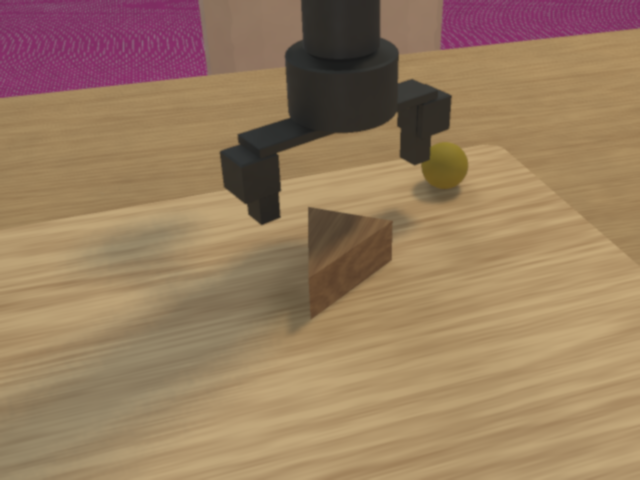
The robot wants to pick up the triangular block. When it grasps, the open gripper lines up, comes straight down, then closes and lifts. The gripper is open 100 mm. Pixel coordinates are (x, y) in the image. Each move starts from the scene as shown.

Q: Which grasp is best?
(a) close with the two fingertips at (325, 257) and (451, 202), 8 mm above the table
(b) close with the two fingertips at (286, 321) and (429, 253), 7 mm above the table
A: (b)
